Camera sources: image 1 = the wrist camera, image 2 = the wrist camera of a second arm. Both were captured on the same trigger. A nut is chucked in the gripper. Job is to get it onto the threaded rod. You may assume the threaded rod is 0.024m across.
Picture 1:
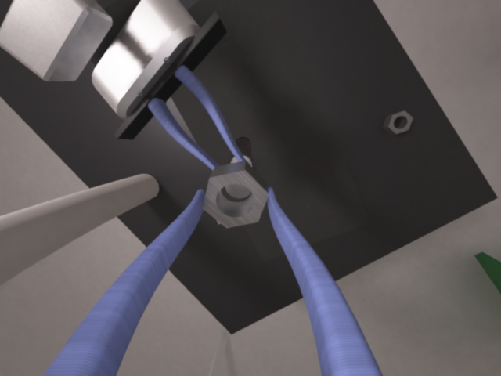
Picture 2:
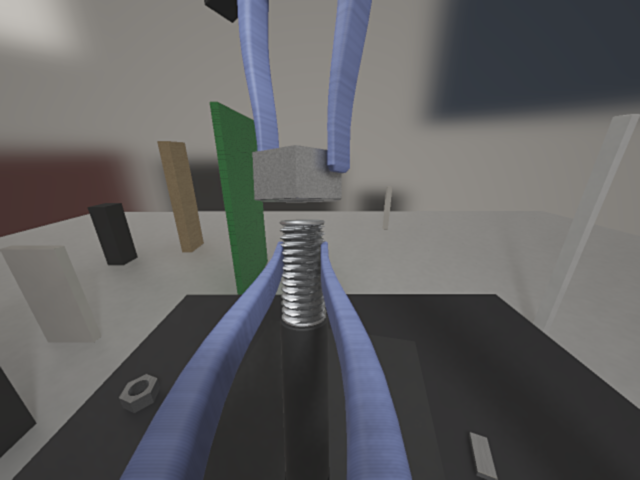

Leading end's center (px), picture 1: [236, 187]
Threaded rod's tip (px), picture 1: [239, 186]
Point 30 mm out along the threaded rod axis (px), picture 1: [237, 205]
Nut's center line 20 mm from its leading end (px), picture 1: [235, 201]
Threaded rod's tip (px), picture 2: [302, 220]
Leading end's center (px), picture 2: [299, 200]
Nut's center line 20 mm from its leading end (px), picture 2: [298, 158]
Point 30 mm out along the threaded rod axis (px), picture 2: [301, 159]
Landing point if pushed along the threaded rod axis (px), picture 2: [300, 220]
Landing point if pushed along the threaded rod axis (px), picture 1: [237, 182]

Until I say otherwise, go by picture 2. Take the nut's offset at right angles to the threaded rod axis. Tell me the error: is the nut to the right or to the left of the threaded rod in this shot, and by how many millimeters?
To the left, 1.1 millimeters

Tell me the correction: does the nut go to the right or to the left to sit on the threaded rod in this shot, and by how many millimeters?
To the right, 1.1 millimeters

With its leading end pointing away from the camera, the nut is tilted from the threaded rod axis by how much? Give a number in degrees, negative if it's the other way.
0

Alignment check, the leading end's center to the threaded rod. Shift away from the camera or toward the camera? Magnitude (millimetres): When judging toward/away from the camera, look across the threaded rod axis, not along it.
Away, 3.2 mm
